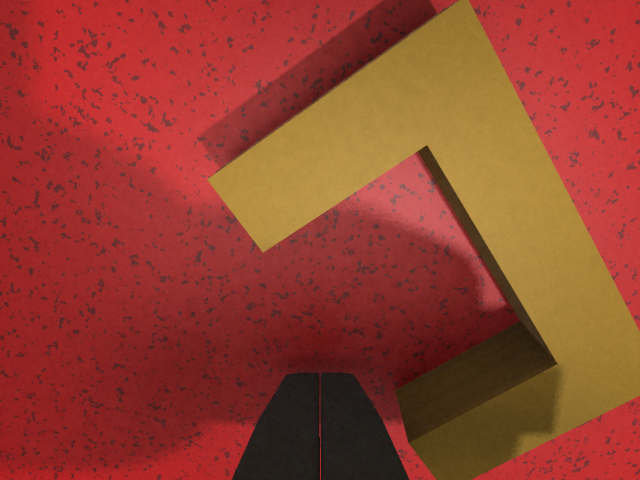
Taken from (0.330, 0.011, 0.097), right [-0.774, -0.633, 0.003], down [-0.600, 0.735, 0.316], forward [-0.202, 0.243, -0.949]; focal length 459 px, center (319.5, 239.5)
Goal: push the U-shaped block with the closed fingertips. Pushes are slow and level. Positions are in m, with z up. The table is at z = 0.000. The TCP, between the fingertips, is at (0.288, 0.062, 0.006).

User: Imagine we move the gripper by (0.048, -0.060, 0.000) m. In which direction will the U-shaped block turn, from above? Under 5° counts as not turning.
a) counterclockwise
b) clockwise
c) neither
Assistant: b

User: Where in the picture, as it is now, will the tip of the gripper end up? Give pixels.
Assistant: (324, 23)

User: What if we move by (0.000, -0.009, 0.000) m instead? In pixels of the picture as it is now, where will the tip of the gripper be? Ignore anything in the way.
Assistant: (345, 354)

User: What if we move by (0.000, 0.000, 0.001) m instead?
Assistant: (319, 383)
